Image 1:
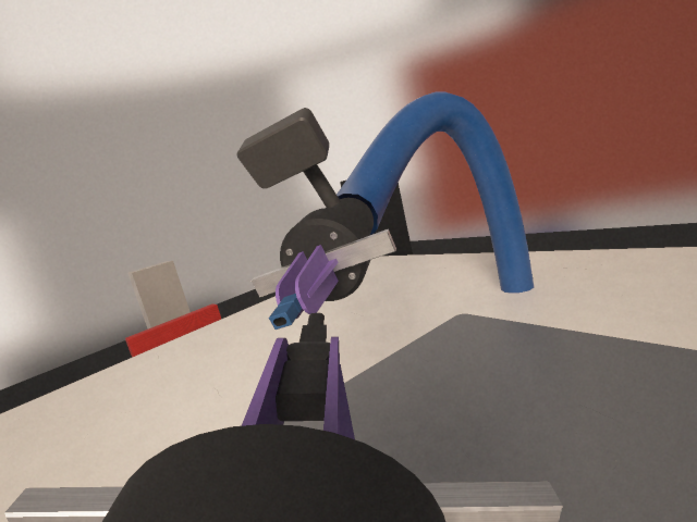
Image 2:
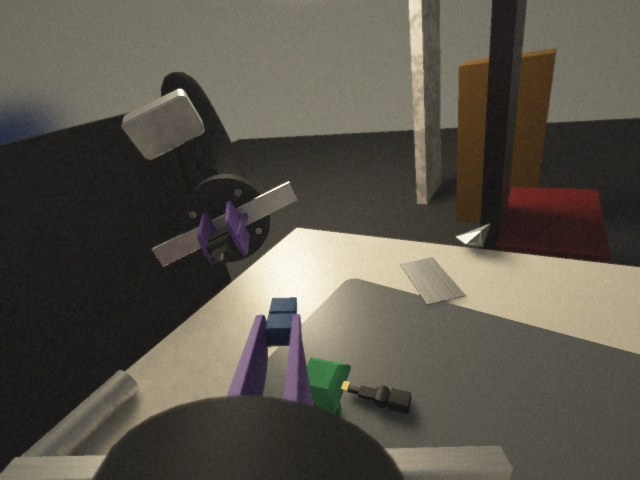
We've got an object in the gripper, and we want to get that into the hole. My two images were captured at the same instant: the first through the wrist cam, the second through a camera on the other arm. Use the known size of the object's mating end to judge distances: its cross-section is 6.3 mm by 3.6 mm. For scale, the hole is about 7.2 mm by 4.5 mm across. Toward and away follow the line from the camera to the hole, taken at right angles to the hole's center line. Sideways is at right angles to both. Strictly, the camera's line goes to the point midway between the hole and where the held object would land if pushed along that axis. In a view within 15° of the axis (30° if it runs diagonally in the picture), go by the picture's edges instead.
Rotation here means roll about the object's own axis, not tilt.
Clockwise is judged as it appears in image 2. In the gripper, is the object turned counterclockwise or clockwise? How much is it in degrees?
0.0°
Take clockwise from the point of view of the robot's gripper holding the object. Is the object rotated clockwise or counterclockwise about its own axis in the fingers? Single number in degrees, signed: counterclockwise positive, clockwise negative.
0.0
